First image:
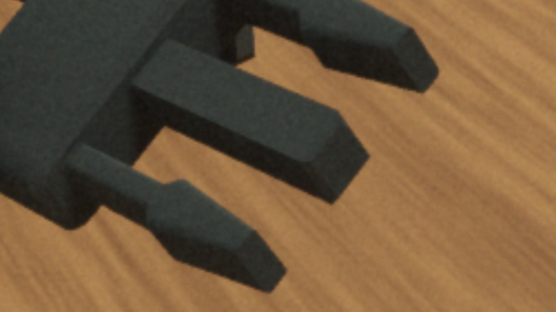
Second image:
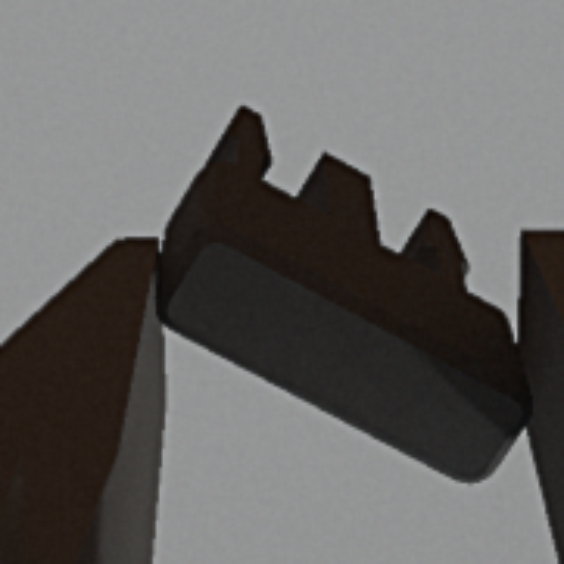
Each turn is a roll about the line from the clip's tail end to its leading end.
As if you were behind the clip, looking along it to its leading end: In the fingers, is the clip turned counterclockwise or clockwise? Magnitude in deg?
Clockwise, 31°

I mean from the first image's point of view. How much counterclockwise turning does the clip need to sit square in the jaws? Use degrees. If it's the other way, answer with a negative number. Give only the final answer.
-31

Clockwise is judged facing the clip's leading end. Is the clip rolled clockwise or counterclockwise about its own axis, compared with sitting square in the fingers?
Counterclockwise

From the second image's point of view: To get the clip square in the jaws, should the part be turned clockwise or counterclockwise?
Counterclockwise
